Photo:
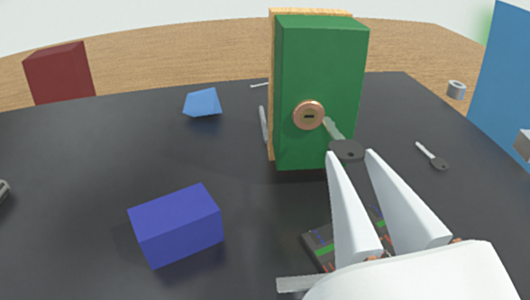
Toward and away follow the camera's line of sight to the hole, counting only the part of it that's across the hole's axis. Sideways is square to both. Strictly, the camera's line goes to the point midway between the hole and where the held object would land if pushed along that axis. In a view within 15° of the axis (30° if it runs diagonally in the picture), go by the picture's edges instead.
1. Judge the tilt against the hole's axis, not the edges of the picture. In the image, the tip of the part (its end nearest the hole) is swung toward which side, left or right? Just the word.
left

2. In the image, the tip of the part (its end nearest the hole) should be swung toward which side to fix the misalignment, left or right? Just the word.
right

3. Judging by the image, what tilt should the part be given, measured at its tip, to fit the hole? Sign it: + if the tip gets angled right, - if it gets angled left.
3°

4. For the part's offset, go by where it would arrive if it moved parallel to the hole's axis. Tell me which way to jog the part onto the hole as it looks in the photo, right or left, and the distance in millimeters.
Left, 9.8 millimeters

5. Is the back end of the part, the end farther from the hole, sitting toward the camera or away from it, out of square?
Toward the camera

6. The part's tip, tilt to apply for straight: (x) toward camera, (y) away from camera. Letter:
x
